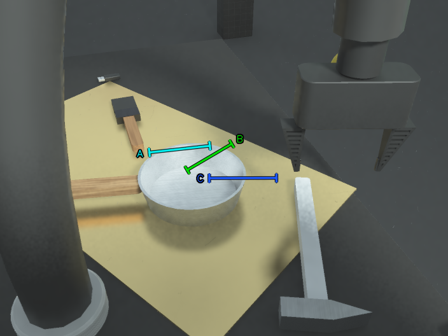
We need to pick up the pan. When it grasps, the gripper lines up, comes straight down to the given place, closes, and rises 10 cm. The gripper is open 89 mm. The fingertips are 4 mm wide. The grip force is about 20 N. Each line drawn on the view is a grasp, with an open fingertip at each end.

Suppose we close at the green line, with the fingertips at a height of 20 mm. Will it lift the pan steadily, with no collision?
No
